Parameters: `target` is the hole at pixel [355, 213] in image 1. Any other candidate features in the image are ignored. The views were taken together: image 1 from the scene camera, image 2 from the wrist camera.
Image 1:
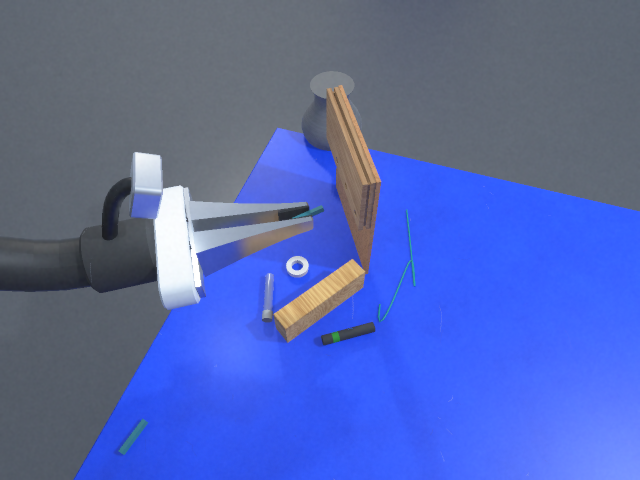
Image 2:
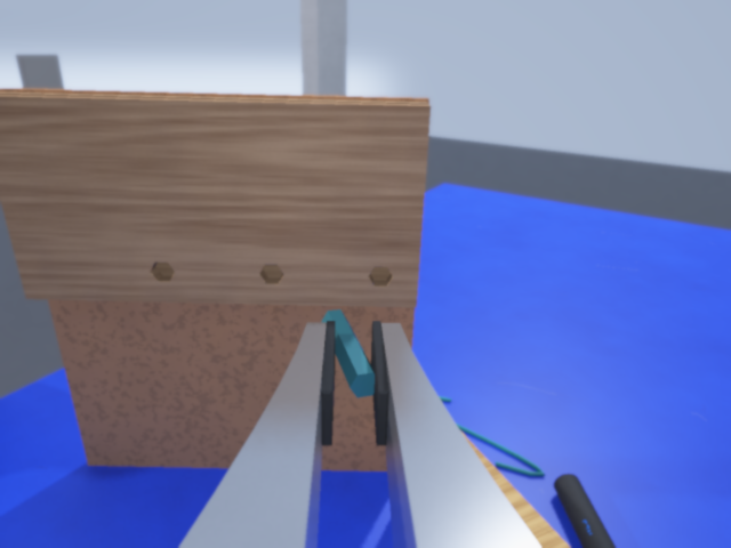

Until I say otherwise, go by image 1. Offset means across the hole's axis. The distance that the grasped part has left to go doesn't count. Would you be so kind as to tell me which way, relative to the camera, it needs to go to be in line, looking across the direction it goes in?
Toward the camera

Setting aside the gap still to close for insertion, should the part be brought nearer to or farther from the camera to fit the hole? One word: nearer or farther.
nearer

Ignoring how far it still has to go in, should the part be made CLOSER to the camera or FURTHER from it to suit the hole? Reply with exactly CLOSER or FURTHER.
CLOSER

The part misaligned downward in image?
No

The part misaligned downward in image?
No

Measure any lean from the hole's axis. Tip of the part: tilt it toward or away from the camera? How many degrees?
Toward, 10°

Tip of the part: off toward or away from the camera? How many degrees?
Away, 10°

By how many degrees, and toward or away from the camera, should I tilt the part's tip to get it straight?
10 degrees, toward the camera.

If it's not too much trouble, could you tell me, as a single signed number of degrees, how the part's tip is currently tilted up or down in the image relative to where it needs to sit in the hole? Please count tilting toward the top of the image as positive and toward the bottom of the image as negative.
+13°
